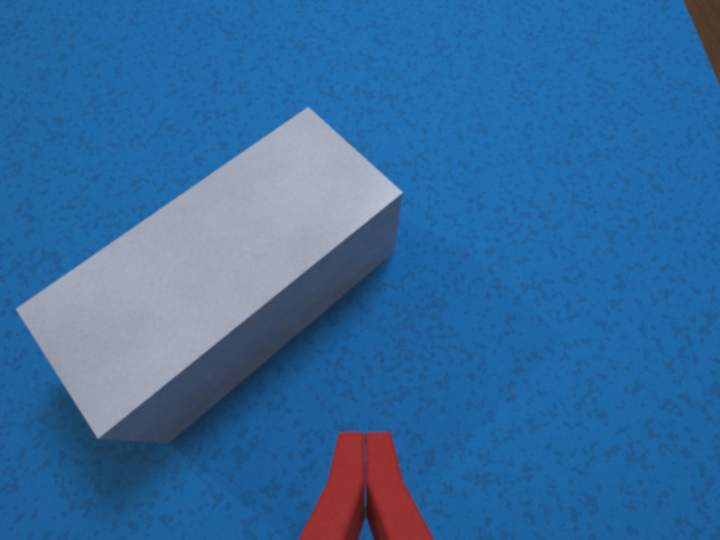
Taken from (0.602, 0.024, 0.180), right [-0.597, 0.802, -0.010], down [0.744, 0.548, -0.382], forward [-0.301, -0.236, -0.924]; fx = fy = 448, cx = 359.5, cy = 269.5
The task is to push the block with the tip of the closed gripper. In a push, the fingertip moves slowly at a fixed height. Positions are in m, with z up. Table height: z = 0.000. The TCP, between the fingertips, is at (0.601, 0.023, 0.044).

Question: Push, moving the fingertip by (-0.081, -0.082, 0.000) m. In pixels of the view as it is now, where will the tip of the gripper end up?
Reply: (318, 126)

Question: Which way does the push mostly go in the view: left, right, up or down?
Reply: up

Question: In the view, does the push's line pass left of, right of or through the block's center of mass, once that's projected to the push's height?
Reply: Right of it

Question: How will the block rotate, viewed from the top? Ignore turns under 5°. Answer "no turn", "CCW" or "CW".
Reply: CCW

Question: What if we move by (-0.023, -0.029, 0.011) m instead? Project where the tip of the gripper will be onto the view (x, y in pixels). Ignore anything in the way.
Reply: (331, 318)

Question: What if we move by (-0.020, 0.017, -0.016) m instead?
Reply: (443, 433)

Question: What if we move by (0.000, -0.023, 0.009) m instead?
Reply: (298, 397)
